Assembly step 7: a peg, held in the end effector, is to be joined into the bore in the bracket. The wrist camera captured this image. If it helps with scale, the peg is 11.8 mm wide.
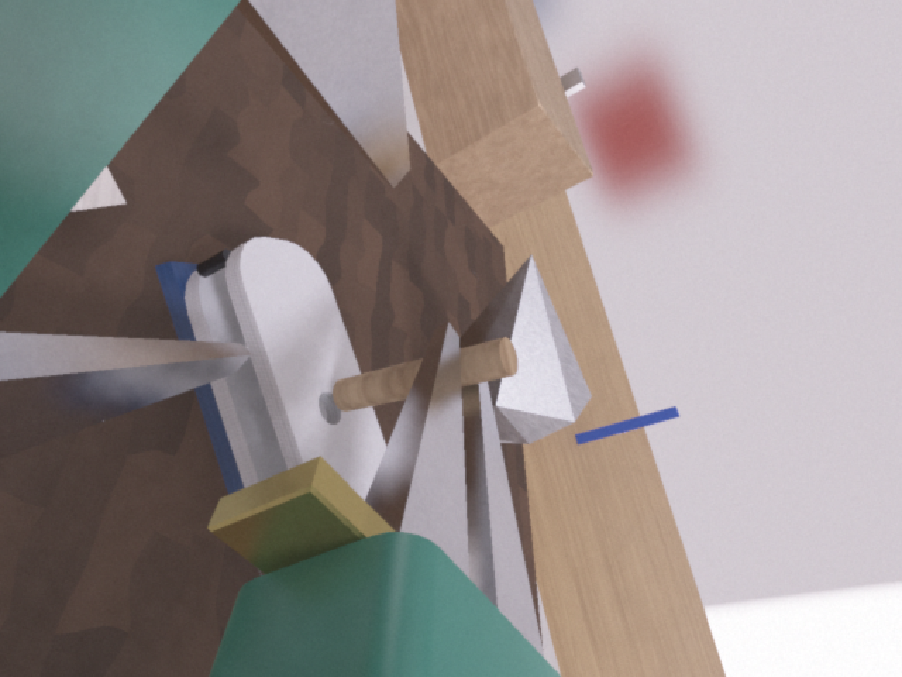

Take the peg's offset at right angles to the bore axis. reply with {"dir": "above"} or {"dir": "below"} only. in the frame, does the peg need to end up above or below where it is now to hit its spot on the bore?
{"dir": "below"}
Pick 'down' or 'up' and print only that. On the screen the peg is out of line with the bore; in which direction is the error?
up
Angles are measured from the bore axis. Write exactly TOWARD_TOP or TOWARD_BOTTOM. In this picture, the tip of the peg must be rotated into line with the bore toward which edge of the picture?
TOWARD_BOTTOM
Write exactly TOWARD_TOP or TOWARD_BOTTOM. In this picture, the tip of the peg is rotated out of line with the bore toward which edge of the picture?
TOWARD_TOP
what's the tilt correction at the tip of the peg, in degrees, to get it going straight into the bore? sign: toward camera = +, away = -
+8°
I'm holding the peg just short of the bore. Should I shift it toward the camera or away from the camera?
I should shift it toward the camera.
